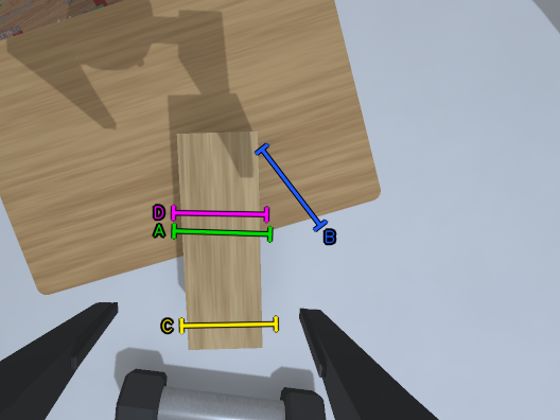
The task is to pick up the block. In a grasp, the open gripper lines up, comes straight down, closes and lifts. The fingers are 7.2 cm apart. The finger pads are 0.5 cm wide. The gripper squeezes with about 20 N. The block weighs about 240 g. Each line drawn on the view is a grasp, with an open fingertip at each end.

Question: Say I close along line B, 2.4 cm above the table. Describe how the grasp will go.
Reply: A finger hits the block on the way in.
